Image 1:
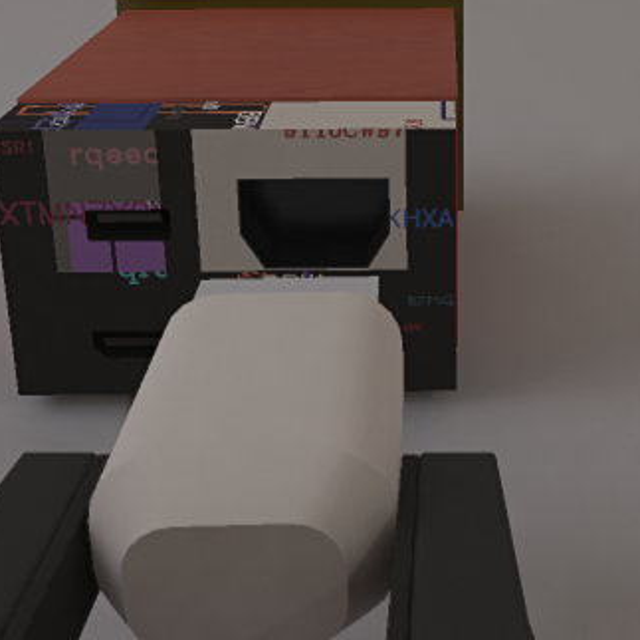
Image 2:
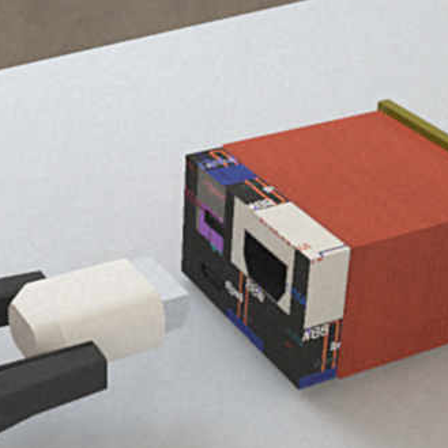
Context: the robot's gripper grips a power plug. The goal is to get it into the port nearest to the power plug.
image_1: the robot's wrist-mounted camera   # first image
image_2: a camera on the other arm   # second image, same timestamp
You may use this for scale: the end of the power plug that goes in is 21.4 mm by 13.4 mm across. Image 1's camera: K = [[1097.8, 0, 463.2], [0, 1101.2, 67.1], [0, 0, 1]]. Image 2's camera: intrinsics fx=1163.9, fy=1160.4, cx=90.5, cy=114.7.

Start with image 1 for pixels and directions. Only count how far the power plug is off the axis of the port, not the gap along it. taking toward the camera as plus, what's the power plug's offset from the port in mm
+1 mm
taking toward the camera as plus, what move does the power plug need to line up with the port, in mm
-1 mm
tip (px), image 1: [292, 326]
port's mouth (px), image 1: [314, 224]
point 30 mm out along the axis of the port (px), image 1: [288, 322]
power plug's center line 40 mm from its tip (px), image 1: [243, 551]
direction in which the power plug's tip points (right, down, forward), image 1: [-0.04, -0.27, 0.96]
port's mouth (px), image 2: [264, 268]
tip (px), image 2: [169, 294]
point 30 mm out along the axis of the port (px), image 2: [173, 292]
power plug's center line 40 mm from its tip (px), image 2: [38, 331]
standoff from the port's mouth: 32 mm
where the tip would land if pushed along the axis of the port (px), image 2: [265, 268]
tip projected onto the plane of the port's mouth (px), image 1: [320, 220]
